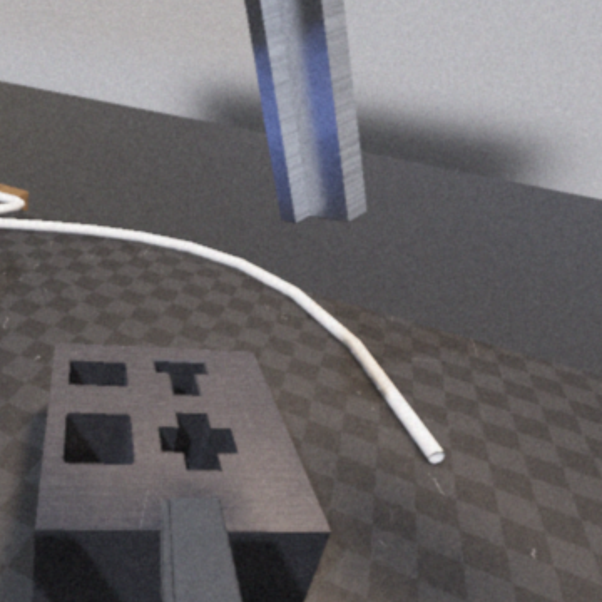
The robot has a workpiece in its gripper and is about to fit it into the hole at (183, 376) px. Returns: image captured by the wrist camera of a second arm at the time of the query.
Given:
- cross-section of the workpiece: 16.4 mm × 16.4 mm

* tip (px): [329, 213]
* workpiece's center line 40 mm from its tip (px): [306, 47]
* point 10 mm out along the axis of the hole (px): [187, 353]
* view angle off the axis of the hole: 53°
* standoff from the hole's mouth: 77 mm
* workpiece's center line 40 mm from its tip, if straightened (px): [376, 43]
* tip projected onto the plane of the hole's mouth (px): [265, 445]
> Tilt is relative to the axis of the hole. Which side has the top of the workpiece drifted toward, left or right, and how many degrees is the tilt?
Left, 21°
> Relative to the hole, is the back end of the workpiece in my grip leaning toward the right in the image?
No
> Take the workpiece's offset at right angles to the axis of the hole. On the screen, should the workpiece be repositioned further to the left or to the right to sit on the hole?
It should be repositioned further to the left.
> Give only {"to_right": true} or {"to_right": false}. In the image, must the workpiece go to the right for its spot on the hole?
{"to_right": false}
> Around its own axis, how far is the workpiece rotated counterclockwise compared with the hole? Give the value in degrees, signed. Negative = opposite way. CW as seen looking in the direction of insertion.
30
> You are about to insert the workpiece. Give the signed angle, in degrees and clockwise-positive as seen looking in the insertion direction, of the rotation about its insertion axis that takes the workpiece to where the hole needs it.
+30°
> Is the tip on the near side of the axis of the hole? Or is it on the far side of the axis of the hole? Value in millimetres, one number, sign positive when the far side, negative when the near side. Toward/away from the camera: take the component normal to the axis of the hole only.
-22
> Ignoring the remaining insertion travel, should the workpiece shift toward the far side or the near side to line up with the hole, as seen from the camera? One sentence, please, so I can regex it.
It should shift toward the far side.
